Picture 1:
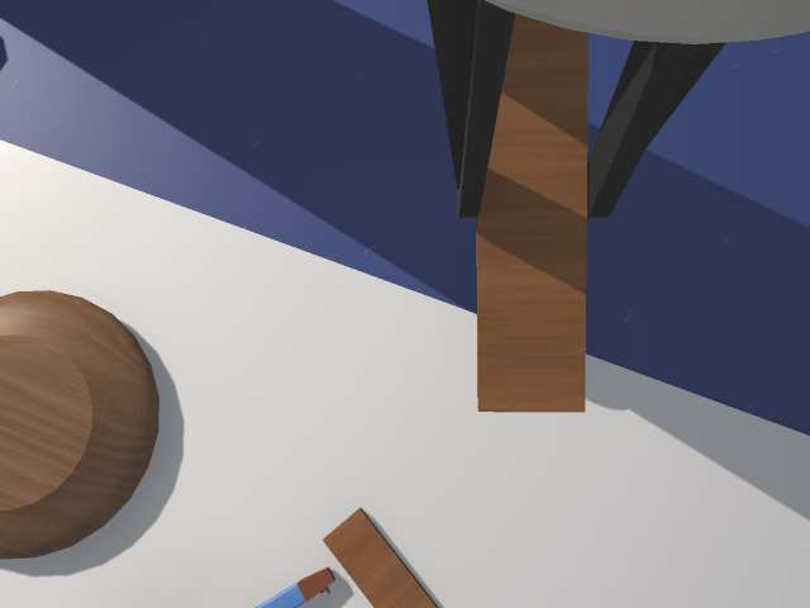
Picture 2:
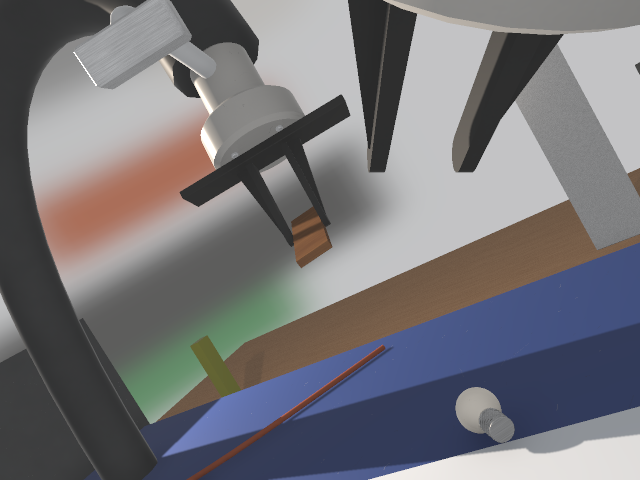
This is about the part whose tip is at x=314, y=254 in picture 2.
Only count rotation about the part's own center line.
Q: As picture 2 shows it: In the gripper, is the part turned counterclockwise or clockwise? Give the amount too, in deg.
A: 4 deg counterclockwise
